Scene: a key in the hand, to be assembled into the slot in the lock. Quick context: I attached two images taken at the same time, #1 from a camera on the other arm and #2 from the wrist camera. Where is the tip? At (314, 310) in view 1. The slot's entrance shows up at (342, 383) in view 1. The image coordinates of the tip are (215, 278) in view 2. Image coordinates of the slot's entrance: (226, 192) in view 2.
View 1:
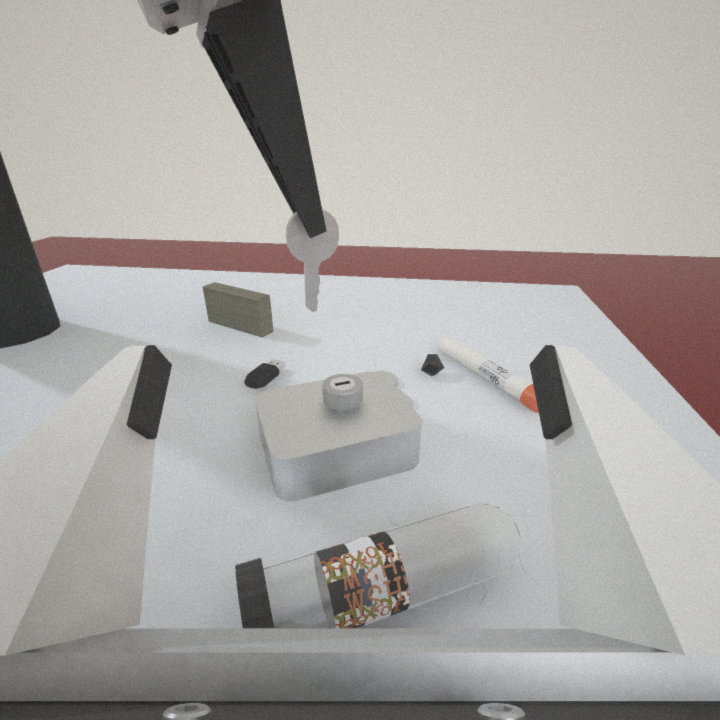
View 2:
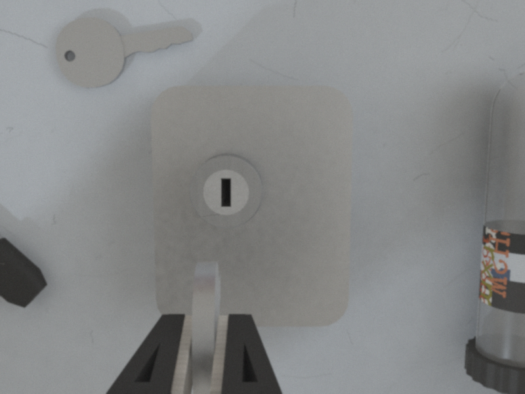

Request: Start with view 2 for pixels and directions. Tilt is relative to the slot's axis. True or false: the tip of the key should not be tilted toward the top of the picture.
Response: False
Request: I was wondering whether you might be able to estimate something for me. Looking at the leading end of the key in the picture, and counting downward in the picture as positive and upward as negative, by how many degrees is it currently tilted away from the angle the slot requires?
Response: +2°
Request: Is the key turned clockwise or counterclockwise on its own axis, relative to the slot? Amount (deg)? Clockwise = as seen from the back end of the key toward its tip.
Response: 0°
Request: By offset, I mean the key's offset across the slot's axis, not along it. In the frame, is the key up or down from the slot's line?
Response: It's down from the line in the frame.
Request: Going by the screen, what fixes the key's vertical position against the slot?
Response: Bring it higher
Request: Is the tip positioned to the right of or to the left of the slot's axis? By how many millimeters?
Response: right, 0.2 mm
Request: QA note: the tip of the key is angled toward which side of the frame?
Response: Left
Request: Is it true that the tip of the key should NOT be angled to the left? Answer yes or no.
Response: yes
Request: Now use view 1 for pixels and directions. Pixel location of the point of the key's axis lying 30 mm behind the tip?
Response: (313, 252)
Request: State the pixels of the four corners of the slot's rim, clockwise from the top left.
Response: (334, 383), (349, 380), (351, 383), (335, 386)
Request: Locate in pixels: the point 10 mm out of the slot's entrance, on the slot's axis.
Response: (342, 368)
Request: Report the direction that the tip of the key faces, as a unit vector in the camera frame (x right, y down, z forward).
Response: [-0.04, 0.87, 0.50]
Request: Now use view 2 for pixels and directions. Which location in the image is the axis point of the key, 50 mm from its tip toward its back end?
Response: (203, 361)
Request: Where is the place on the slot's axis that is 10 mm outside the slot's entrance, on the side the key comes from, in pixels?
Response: (224, 197)
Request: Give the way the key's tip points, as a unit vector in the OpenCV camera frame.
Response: [-0.04, -0.12, 0.99]
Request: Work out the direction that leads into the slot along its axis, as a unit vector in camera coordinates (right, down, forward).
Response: [0.00, -0.15, 0.99]
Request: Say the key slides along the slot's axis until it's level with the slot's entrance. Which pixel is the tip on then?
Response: (227, 236)
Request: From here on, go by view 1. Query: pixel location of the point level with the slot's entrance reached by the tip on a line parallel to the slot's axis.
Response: (318, 388)
